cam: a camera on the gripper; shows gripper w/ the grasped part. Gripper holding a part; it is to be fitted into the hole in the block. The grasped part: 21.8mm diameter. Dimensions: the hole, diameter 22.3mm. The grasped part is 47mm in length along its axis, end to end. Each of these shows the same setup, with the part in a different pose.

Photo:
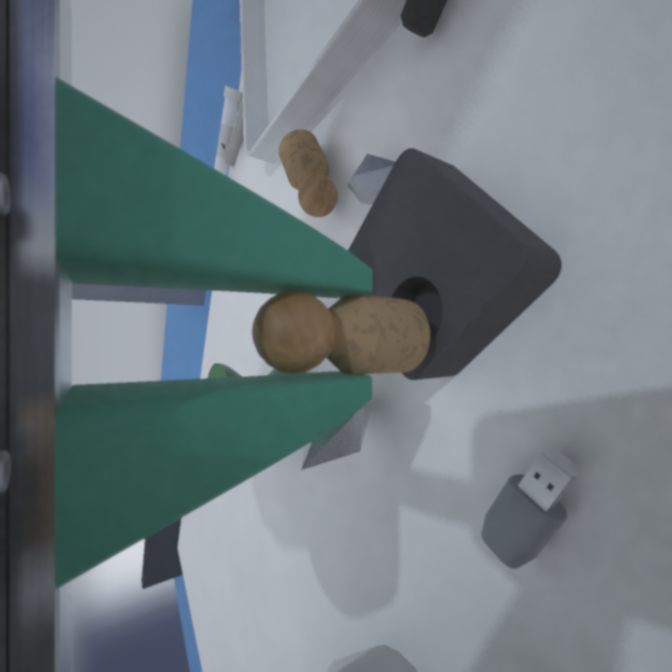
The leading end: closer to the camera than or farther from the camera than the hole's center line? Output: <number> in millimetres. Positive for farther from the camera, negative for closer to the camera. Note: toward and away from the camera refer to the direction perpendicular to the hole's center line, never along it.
0
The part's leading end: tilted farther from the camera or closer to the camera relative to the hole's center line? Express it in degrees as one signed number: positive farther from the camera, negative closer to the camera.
2
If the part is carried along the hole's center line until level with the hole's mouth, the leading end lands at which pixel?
x=413, y=336
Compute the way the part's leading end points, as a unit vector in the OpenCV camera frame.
[0.80, 0.02, 0.60]
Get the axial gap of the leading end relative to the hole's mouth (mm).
5 mm

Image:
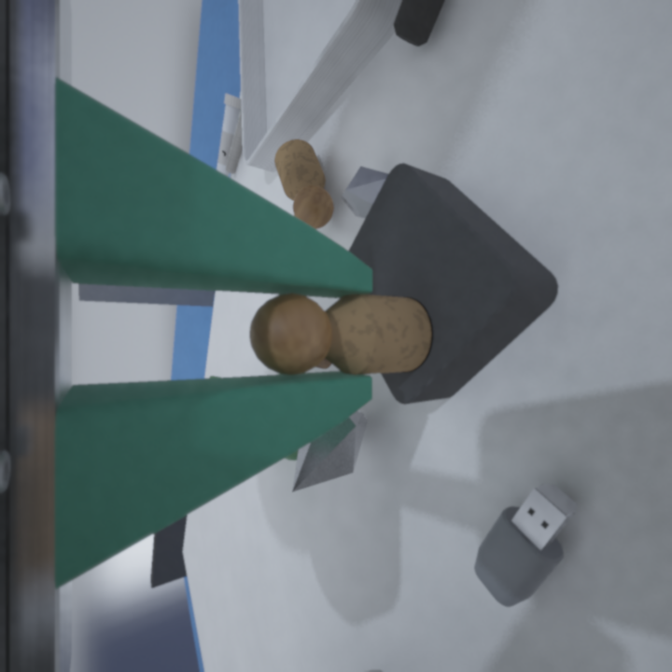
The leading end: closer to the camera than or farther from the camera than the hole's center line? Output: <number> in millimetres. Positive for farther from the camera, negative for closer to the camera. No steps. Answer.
0
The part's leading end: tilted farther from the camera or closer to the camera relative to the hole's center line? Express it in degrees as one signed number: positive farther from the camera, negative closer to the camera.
0
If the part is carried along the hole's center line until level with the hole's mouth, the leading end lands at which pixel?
x=404, y=334
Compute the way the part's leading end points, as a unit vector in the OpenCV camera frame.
[0.84, 0.00, 0.55]
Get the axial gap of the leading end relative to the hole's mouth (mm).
0 mm

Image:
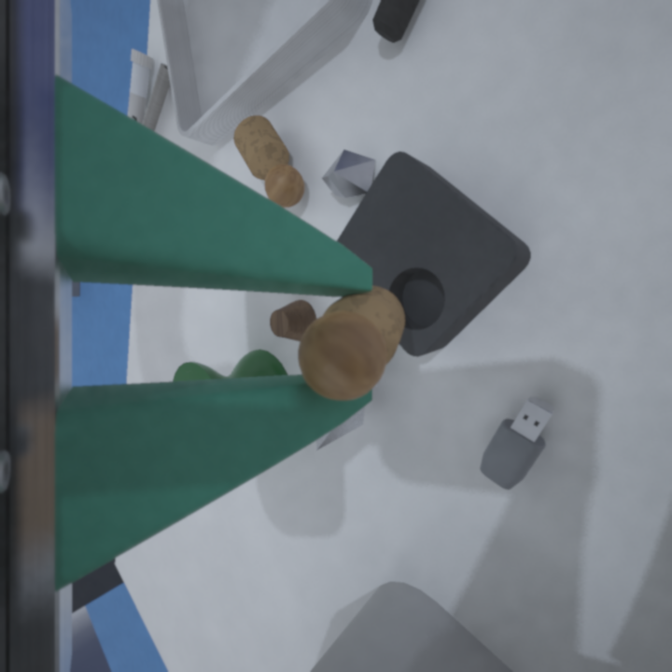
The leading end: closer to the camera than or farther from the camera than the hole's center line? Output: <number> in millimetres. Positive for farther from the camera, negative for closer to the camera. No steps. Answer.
5
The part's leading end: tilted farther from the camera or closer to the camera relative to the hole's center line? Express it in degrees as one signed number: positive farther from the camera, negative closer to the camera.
23
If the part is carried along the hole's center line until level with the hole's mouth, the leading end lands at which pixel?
x=404, y=314
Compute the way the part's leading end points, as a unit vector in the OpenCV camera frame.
[0.26, -0.26, 0.93]
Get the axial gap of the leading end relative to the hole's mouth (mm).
23 mm

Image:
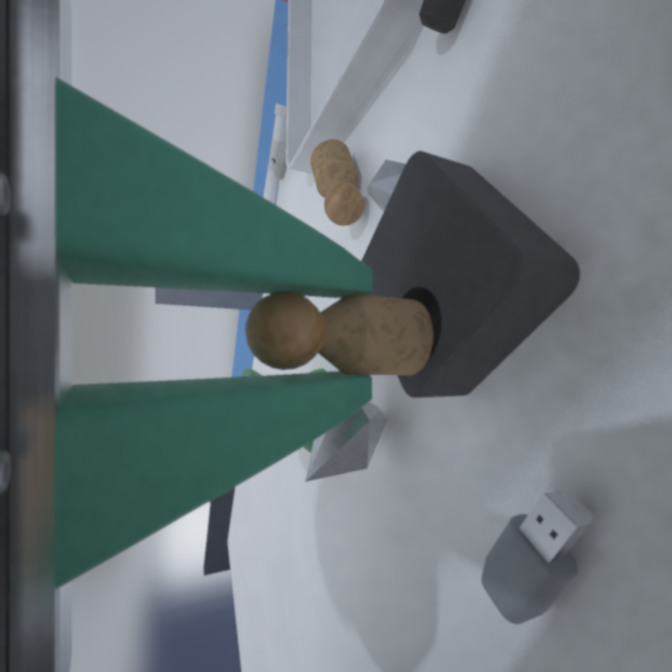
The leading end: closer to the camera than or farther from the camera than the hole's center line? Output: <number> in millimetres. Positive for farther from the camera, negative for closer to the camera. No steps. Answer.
1
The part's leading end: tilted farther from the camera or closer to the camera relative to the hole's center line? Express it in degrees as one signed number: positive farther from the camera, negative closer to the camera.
0
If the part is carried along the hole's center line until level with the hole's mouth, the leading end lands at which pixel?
x=412, y=337
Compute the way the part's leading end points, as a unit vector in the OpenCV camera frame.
[0.91, 0.05, 0.40]
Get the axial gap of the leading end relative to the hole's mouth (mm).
1 mm

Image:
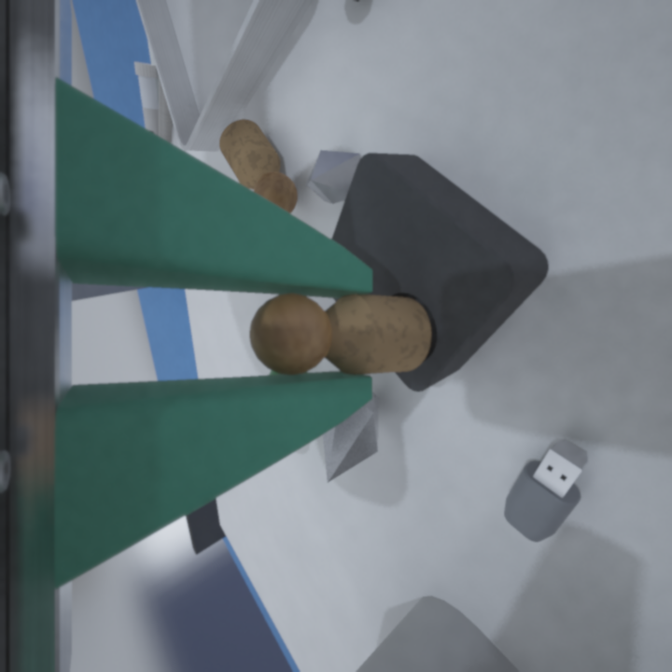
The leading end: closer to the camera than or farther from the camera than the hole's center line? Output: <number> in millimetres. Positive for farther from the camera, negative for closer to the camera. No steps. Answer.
-1
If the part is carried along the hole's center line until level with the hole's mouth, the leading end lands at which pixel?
x=410, y=331
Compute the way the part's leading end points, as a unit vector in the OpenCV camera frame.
[0.84, 0.00, 0.55]
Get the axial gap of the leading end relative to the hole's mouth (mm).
3 mm

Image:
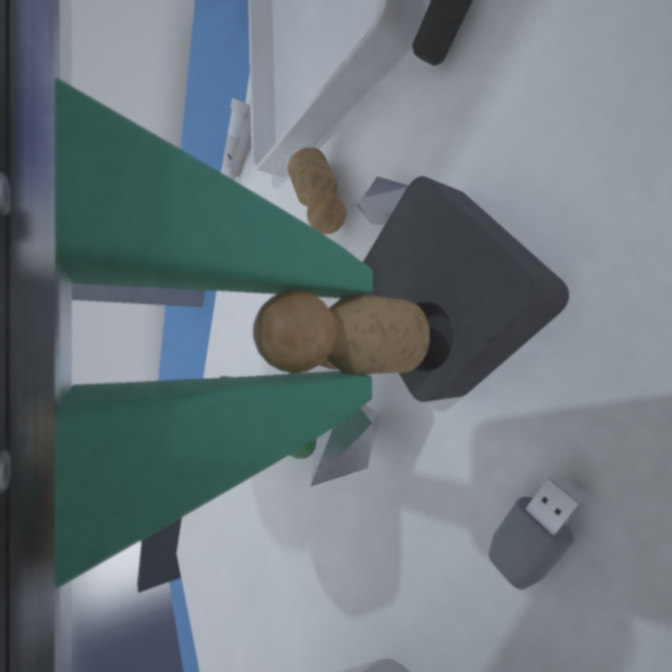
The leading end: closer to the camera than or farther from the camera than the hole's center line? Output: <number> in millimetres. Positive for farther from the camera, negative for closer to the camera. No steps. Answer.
0
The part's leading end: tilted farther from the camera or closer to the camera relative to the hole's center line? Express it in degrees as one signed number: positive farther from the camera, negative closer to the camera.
3
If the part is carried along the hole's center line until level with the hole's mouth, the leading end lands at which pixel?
x=423, y=336
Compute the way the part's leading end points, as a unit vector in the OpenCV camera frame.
[0.79, 0.03, 0.62]
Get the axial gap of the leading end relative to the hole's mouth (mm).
10 mm
